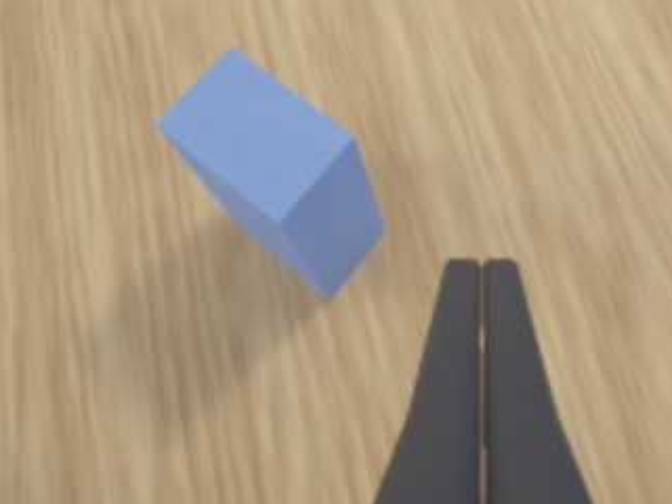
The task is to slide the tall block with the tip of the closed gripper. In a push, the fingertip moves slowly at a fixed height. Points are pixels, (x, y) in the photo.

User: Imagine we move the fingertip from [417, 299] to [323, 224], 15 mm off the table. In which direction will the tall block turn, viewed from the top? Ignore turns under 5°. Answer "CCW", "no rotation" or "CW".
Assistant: no rotation
